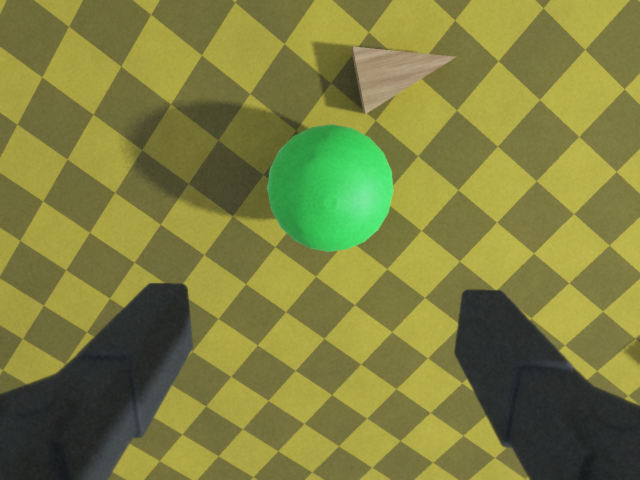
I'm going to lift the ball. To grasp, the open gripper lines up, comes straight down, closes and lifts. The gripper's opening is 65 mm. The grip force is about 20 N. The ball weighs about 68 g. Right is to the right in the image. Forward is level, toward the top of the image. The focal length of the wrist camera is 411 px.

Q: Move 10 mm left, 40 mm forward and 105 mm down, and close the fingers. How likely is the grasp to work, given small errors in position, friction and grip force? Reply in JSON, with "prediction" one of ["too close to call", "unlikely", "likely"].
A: {"prediction": "unlikely"}
